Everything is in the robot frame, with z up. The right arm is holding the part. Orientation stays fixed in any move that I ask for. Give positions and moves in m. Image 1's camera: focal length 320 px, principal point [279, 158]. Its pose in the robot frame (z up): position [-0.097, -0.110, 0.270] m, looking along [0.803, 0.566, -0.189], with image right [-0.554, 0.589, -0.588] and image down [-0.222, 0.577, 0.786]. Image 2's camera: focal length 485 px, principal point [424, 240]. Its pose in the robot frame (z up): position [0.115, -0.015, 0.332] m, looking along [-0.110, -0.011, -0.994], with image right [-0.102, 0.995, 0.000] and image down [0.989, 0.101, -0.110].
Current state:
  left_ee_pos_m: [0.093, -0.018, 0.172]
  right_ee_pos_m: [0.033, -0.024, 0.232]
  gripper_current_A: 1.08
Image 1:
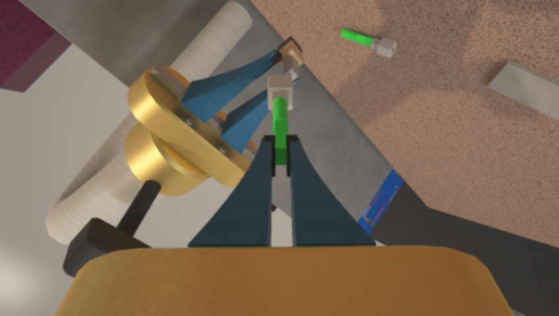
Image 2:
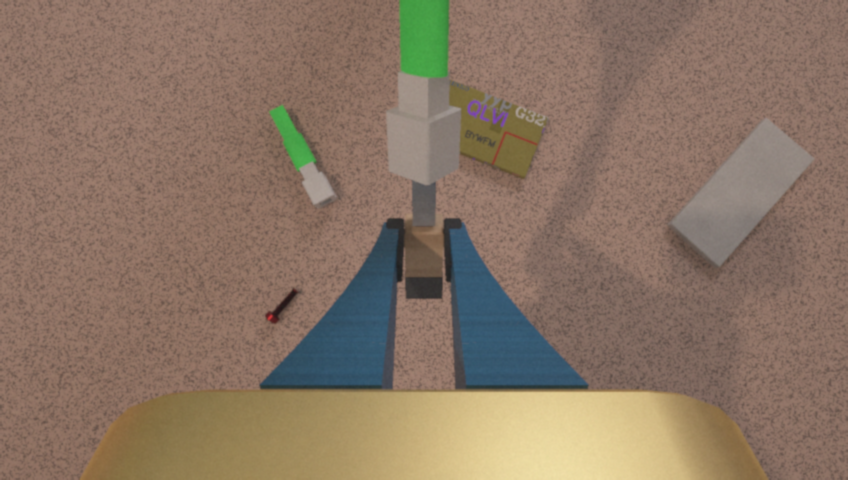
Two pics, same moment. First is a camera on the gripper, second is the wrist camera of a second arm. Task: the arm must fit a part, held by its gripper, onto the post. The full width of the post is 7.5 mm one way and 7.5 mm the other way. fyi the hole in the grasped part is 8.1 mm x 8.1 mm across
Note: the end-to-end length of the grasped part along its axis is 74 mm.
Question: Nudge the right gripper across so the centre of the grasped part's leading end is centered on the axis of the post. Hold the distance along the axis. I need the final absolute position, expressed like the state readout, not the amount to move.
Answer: [0.027, -0.025, 0.224]
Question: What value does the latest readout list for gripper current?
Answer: 1.08 A
